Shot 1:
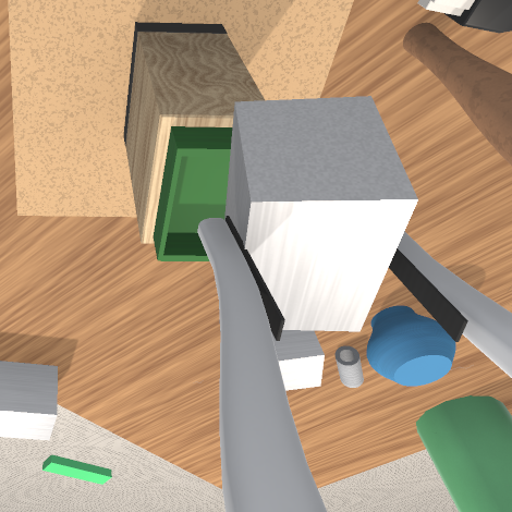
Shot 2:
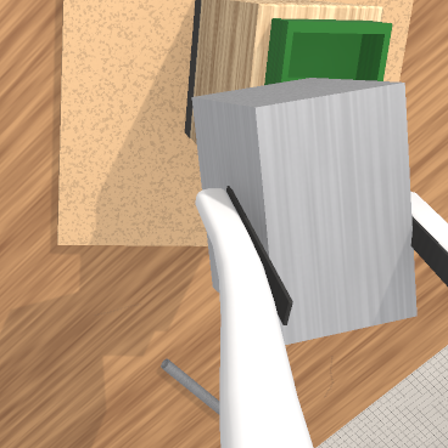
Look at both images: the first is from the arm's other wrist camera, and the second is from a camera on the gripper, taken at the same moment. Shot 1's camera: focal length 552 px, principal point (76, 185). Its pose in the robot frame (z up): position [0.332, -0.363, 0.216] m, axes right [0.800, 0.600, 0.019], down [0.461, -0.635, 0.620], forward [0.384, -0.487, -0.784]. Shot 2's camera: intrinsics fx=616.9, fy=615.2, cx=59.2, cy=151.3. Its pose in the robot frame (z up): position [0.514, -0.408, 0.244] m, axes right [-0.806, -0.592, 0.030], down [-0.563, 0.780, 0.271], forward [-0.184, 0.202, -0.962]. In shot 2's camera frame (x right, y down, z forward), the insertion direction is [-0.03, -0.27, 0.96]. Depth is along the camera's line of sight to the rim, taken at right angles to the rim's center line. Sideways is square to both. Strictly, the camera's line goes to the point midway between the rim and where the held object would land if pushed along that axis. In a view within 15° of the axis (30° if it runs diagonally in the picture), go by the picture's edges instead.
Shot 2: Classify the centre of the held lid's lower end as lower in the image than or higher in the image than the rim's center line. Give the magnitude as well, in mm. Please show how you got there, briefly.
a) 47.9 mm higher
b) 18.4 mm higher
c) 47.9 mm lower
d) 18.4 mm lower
Leading end at (260, 183), rim at (328, 110)
Gap along the axis ≈ 5.0 mm
Pushed straight on, it lands at (254, 177)
Its miss has a component of 67.0 px toward the bottom of the picture
Scale that way ≈ 3.65 px/mm
Offset = 67.0 / 3.65 = 18.4 mm
Answer: d

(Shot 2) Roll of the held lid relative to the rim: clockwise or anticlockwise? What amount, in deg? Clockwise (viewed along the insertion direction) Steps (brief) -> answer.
Across its leading end, its midline runs from (251, 87) to (269, 275)
Matched to the rim, that would run from (266, 86) to (255, 276)
So it's rolled about 9° anticlockwise
Answer: anticlockwise, 9°

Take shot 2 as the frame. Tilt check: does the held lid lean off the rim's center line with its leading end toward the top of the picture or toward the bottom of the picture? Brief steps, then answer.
Leading end at (260, 183)
30 mm back along its center line: (326, 211)
If it were straight, that would be at (308, 228)
The difference has a component of 16.6 px toward the top of the picture
At about 4.38 px/mm, that's 16.6 / 4.38 = 3.8 mm
Its back end leans asin(3.8 / 30) = 7° that way, so its leading end points toward the bottom of the picture
Answer: down

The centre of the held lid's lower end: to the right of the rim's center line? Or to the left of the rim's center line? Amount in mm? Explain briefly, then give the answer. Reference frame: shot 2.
Leading end at (260, 183), rim at (328, 110)
Gap along the axis ≈ 5.0 mm
Pushed straight on, it lands at (254, 177)
Its miss has a component of 66.9 px to the left
Scale that way ≈ 3.73 px/mm
Offset = 66.9 / 3.73 = 17.9 mm
Answer: left, 17.9 mm

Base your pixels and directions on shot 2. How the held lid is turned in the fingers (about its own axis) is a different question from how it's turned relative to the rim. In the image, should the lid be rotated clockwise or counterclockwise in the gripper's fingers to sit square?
clockwise

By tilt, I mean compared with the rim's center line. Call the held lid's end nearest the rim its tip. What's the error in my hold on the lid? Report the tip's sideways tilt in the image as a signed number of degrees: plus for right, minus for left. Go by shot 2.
-7°

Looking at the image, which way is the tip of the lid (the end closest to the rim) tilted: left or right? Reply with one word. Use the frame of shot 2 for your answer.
left

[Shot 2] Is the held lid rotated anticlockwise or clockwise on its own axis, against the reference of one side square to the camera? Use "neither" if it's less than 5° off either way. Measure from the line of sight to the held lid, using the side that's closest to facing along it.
anticlockwise

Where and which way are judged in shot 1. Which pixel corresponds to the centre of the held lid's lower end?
(287, 171)

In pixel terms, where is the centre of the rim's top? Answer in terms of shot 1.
(209, 210)

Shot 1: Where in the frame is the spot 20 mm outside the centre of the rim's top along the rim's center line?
(224, 256)

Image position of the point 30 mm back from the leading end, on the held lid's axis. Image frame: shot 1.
(307, 257)

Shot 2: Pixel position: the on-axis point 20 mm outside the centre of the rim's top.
(367, 128)

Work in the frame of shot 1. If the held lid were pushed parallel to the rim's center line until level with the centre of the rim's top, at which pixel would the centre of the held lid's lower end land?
(281, 161)

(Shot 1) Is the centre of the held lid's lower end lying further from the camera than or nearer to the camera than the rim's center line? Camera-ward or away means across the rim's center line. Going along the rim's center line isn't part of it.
nearer

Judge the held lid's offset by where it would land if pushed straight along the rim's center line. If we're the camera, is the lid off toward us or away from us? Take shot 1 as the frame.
toward us
